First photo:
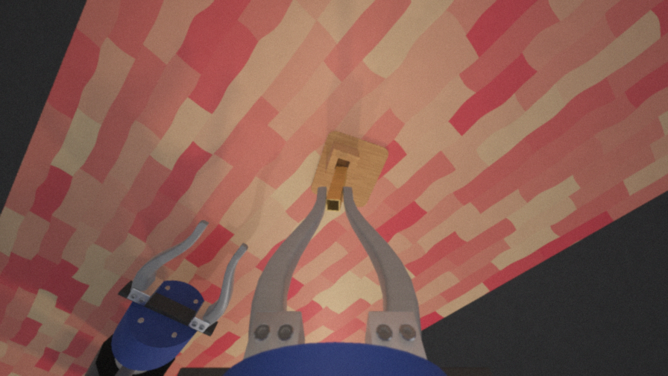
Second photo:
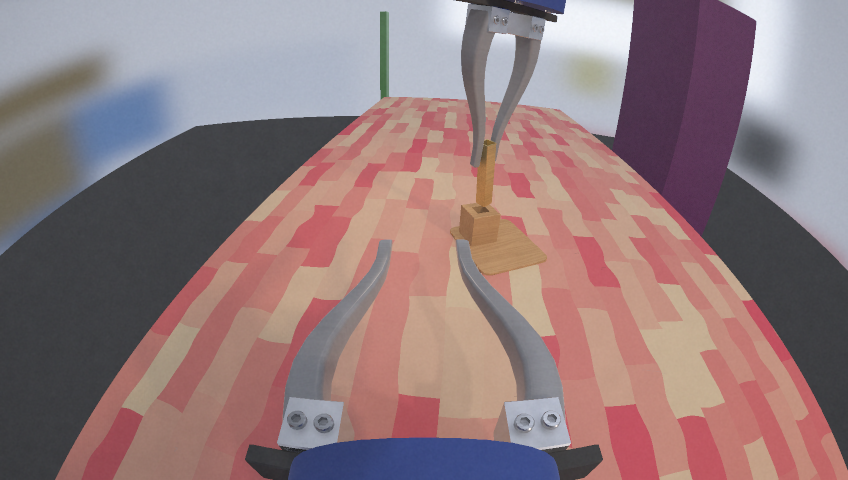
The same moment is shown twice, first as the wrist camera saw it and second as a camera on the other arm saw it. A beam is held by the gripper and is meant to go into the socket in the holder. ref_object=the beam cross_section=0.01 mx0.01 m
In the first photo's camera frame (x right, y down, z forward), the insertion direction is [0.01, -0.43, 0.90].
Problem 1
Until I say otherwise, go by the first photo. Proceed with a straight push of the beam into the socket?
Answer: Not yet. Tilt the beam's back end 7° right and 3° toward the camera, pivoting on its tip. Turn it 18° clockwise, as seen from its back end. Shift the beam 0.9 mm right and 3.0 mm toward the camera. Then guide it straight in.
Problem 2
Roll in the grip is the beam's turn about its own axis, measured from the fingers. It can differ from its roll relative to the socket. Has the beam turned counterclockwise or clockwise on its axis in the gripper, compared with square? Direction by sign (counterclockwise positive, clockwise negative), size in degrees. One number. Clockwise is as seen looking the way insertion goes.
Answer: 0
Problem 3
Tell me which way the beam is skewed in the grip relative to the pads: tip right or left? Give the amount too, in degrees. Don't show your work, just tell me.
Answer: Right, 8°
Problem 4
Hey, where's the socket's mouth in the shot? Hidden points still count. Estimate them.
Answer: (342, 165)
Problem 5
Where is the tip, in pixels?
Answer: (341, 171)
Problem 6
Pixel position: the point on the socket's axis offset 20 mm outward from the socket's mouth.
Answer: (342, 173)
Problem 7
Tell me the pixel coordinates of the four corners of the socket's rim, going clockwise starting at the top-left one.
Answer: (338, 157), (350, 161), (346, 173), (334, 169)
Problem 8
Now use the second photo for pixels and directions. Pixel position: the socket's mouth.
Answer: (480, 209)
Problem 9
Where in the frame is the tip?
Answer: (483, 202)
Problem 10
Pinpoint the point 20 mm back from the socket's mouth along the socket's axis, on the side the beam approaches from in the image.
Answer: (483, 188)
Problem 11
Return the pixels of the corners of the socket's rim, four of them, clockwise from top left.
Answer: (471, 207), (483, 205), (489, 211), (477, 213)
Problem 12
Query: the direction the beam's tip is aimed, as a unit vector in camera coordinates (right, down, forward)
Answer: [0.04, 0.76, 0.64]
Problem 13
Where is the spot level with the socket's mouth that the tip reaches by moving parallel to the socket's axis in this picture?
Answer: (482, 210)
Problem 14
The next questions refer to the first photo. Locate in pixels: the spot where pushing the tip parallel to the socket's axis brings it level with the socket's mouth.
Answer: (341, 168)
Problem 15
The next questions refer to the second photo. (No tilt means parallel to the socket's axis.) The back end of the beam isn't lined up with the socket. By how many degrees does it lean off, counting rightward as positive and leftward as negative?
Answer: -2°
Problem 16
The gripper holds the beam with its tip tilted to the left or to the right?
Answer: The tip is tilted to the right.
